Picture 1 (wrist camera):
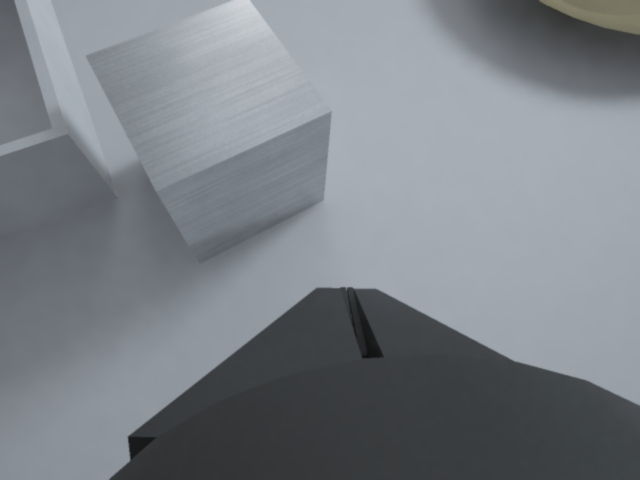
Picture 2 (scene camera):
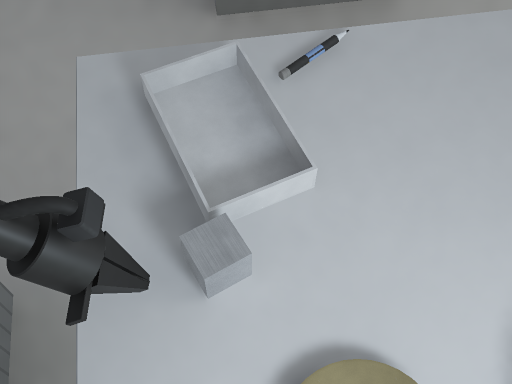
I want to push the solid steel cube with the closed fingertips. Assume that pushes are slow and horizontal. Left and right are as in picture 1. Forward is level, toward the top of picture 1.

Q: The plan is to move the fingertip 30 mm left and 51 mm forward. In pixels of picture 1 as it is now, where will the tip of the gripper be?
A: (242, 141)

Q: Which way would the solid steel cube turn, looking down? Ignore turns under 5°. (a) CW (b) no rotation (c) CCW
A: b
